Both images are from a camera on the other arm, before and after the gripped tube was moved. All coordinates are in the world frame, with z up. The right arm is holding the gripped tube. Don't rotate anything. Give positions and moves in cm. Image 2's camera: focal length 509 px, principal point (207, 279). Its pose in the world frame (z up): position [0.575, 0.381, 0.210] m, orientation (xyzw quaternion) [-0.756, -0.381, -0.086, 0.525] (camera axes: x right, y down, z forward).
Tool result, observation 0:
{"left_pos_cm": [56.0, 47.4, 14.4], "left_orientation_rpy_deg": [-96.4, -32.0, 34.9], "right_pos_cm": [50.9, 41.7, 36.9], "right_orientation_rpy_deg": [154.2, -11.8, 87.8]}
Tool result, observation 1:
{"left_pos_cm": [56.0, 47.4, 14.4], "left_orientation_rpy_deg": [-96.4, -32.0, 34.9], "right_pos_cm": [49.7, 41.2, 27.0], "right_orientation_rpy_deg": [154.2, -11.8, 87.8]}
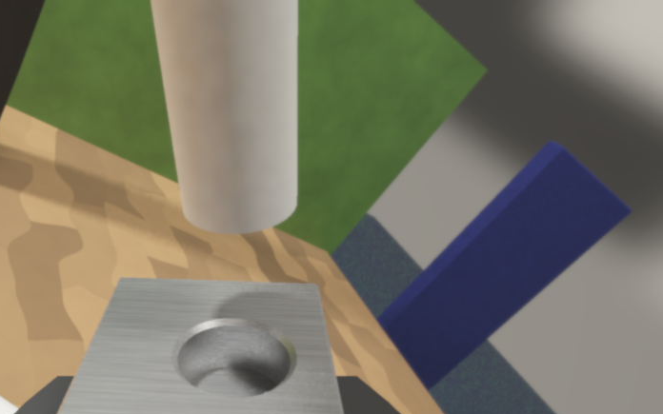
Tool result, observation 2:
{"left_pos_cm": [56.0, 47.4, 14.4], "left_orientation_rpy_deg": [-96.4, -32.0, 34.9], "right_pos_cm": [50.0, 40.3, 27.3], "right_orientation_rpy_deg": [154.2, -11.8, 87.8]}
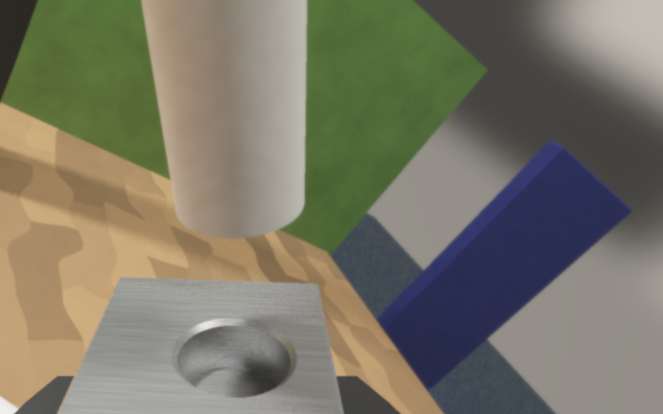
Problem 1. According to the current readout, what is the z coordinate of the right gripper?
27.3 cm
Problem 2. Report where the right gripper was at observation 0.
[50.9, 41.7, 36.9]
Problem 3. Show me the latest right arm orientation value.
[154.2, -11.8, 87.8]
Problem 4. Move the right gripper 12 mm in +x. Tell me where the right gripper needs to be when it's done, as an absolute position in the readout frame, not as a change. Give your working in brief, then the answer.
Now at [50.0, 40.3, 27.3]
Move by [1.2, 0.0, 0.0]
x: 50.0 + 1.2 = 51.2
y: 40.3 + 0.0 = 40.3
z: 27.3 + 0.0 = 27.3
So: [51.2, 40.3, 27.3]
